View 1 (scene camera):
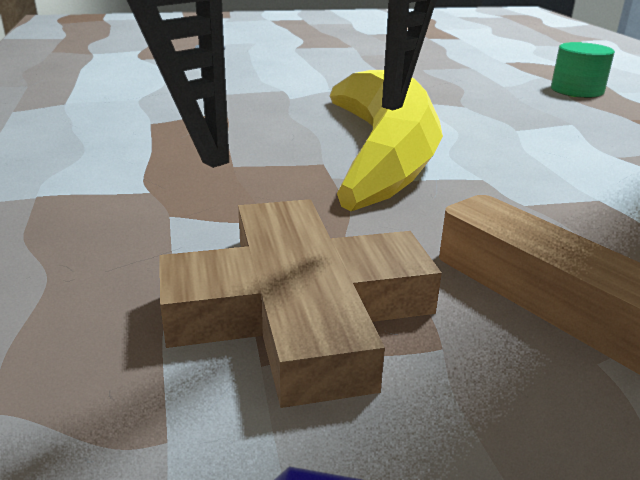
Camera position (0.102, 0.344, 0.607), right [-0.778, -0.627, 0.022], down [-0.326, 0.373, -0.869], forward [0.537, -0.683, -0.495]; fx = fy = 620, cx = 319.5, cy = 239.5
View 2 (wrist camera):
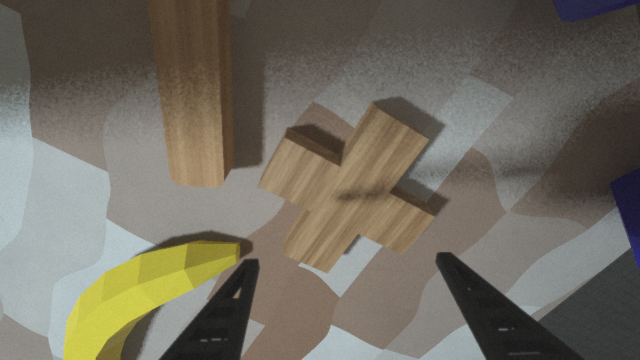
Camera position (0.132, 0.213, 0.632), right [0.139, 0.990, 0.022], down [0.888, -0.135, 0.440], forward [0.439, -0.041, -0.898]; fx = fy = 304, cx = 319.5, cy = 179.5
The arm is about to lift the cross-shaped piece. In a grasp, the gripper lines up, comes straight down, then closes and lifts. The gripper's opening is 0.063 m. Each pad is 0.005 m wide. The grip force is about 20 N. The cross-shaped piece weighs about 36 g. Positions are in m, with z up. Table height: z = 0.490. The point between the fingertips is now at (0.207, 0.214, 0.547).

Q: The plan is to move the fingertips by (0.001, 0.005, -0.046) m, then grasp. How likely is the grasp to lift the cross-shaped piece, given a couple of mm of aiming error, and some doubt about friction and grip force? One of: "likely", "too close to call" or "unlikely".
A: too close to call
